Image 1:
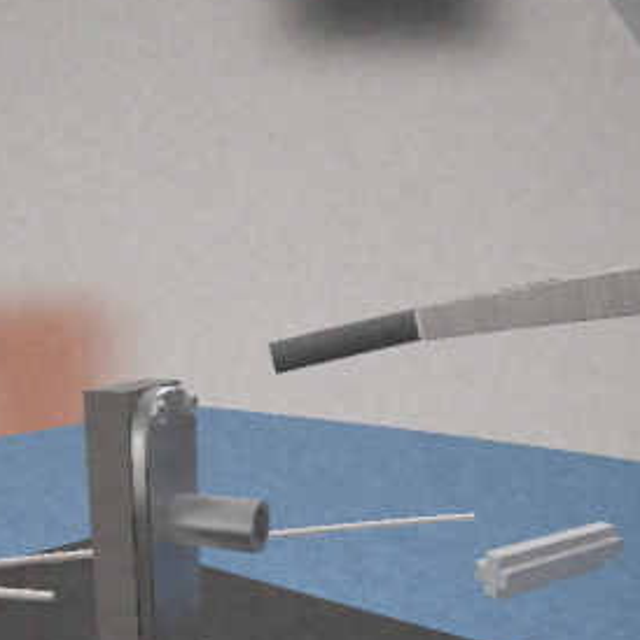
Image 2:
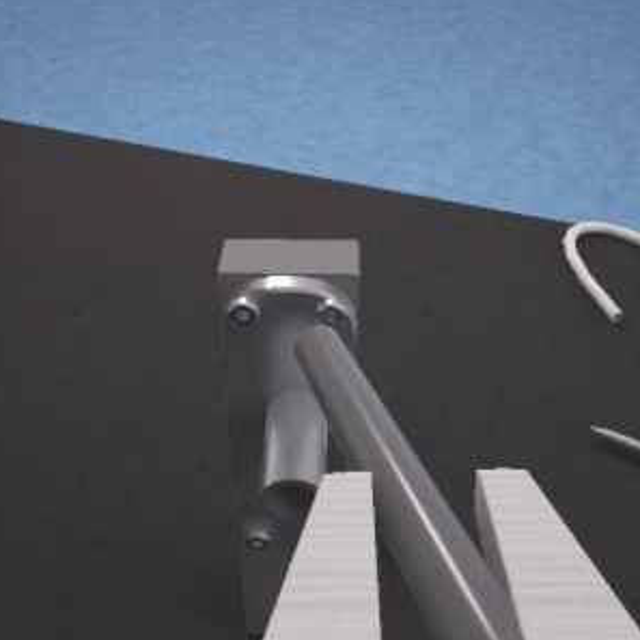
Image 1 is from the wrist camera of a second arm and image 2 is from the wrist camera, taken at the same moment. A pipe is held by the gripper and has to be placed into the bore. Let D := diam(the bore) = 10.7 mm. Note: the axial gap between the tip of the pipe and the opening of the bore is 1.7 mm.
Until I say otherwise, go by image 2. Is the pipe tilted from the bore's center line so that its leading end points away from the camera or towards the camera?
Away
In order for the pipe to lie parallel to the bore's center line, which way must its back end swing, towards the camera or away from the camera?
Away
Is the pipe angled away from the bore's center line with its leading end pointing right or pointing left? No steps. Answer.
Left
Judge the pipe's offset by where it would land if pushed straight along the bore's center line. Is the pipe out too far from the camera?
No
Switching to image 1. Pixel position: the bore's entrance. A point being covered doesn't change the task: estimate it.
[261, 526]
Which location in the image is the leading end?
[273, 358]
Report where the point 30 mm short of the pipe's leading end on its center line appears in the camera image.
[389, 330]
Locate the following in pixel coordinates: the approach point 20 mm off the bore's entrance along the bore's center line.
[336, 534]
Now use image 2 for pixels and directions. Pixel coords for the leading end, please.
[317, 347]
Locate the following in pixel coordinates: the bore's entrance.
[292, 501]
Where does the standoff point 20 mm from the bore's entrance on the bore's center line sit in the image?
[286, 599]
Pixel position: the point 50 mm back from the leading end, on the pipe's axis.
[439, 562]
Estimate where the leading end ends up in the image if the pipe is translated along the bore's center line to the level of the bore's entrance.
[317, 340]
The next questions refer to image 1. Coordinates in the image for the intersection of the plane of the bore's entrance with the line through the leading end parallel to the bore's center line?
[266, 358]
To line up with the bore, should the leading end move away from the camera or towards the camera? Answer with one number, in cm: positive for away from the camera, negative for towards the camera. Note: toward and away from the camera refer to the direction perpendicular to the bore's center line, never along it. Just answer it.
+0.30
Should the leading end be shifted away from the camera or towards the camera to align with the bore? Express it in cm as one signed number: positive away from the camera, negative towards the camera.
+0.30
